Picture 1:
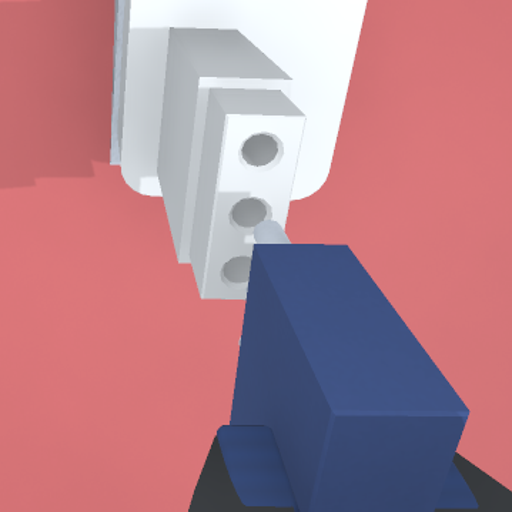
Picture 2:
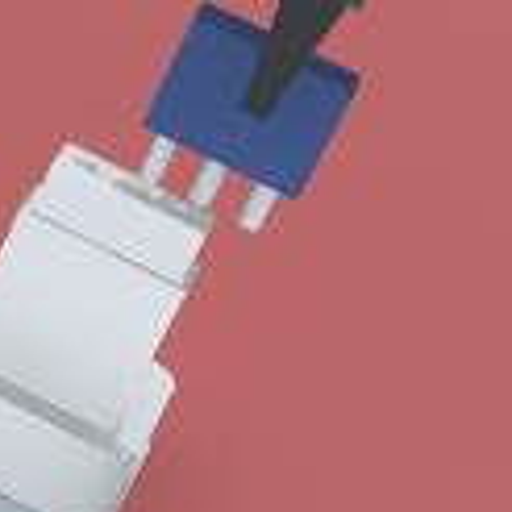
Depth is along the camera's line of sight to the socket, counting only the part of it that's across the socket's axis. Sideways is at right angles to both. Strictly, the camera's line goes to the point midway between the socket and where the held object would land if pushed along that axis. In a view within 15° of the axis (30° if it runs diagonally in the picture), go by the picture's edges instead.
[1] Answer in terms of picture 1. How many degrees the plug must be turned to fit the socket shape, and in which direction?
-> 2° clockwise
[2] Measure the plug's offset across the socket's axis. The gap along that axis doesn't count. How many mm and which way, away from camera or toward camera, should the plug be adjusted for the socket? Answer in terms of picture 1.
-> 13.1 mm toward the camera.
